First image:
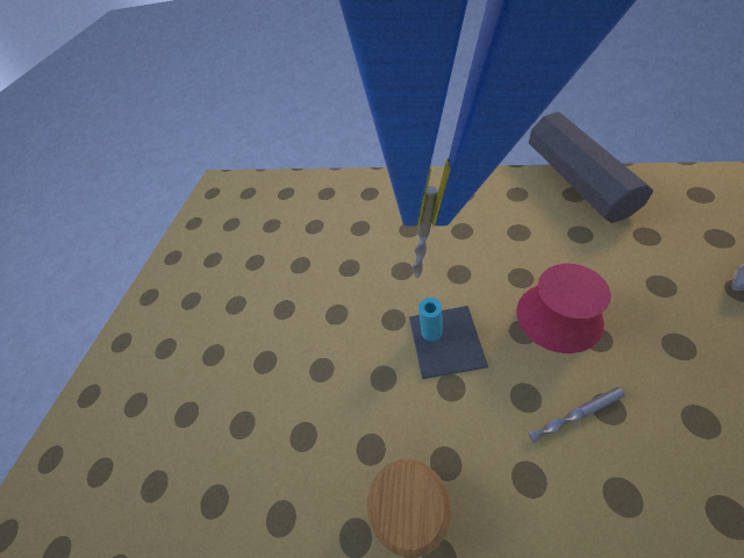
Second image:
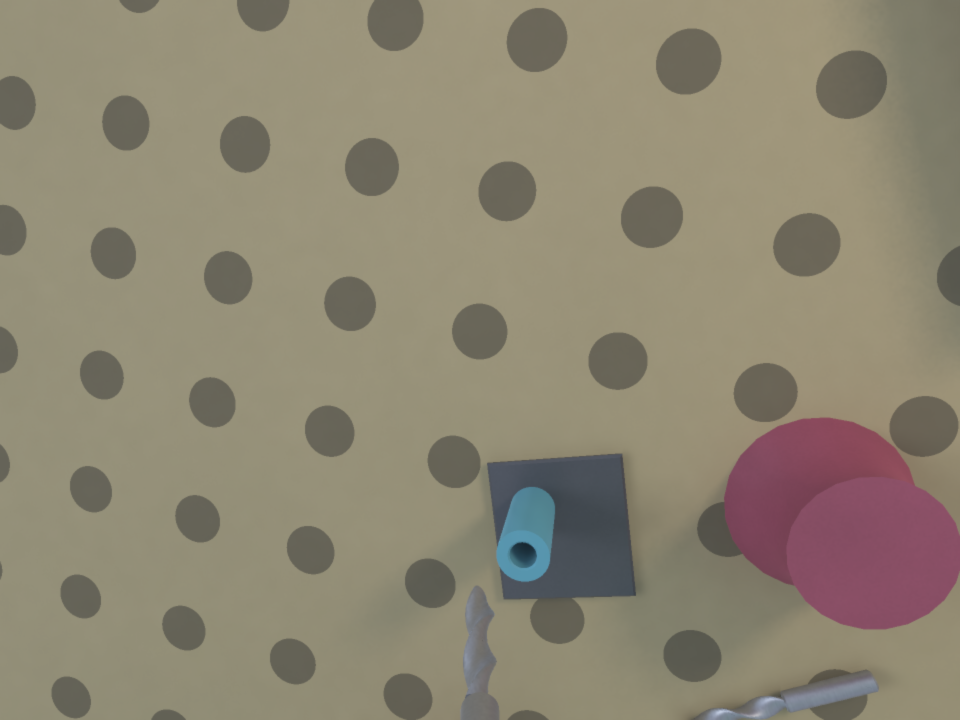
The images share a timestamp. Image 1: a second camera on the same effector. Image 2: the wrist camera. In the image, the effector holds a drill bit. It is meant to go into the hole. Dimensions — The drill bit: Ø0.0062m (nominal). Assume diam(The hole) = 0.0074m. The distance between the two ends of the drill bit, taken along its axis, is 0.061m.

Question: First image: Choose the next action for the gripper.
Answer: Swing the drill bit's back end 9 degrees left, pivoting on its leading end. Move the drill bit 6.6 mm right and 4.5 mm towards the camera. Then guide it straight in.
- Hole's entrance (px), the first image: (430, 307)
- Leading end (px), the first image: (416, 273)
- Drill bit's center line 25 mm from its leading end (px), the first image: (421, 245)
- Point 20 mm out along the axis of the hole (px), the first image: (429, 290)
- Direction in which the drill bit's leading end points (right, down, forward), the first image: [0.01, 0.57, 0.82]
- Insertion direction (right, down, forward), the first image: [0.17, 0.56, 0.81]
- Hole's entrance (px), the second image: (522, 556)
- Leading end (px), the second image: (480, 598)
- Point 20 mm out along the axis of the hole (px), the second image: (515, 594)
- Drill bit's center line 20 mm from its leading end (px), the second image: (480, 654)
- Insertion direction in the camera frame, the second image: [0.16, -0.12, 0.98]
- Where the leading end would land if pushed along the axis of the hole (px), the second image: (499, 538)
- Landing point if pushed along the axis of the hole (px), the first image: (419, 302)
